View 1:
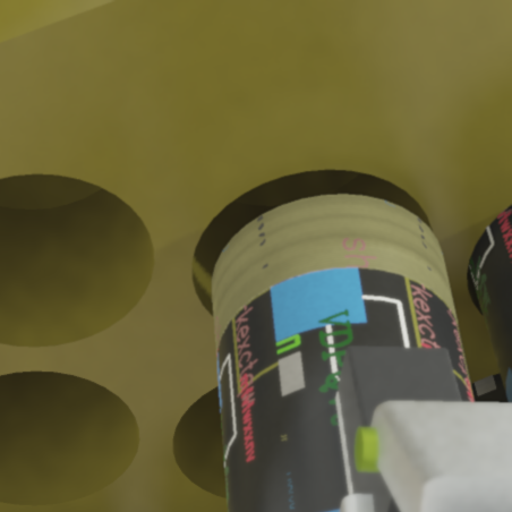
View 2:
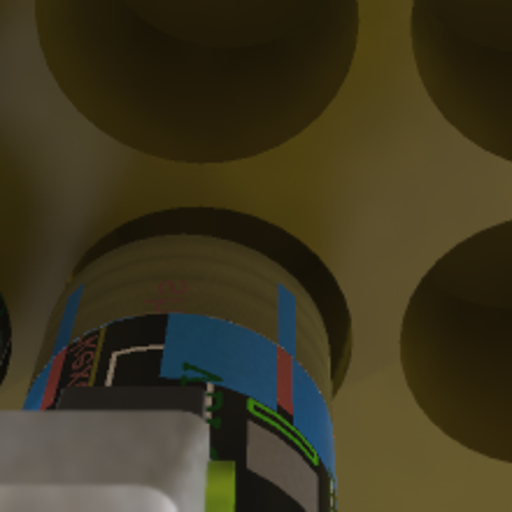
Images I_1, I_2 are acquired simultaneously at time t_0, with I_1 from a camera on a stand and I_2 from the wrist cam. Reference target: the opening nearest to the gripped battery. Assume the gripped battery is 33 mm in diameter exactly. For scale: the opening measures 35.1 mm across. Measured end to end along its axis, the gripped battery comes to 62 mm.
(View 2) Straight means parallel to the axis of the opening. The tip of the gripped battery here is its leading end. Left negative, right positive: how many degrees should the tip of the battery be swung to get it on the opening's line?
2.3°

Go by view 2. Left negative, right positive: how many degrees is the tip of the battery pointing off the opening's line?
-2.3°

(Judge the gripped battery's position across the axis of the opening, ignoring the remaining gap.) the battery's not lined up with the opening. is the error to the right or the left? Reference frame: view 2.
to the left

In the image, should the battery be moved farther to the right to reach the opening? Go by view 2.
Yes
